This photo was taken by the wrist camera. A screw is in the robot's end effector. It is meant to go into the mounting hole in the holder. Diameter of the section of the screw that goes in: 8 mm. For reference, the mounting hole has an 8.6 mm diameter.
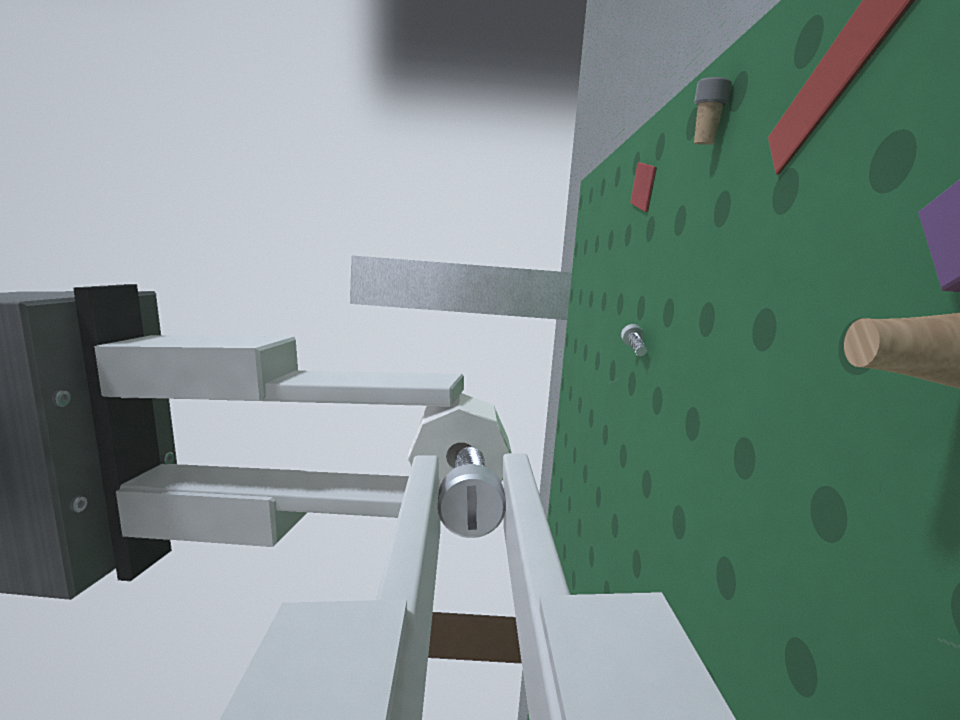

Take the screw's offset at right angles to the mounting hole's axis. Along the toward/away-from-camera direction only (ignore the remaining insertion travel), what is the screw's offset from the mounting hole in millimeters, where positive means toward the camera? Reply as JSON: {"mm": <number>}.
{"mm": 2}
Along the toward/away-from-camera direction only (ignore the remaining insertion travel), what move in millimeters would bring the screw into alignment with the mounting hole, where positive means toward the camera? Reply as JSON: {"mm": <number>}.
{"mm": -2}
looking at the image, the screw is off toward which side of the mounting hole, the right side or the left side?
the right side
